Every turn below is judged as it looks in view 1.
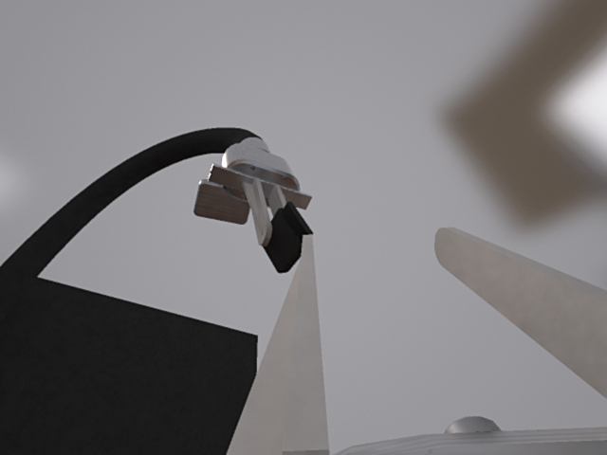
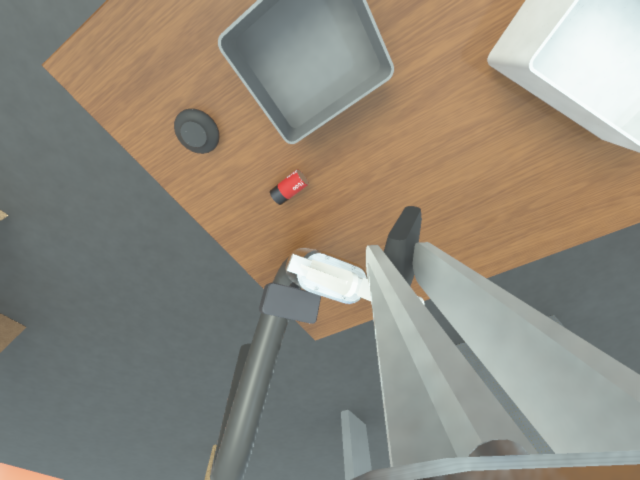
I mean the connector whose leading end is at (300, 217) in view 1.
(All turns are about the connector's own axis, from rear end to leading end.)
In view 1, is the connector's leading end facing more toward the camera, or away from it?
Toward
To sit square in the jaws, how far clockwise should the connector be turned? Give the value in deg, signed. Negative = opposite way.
28
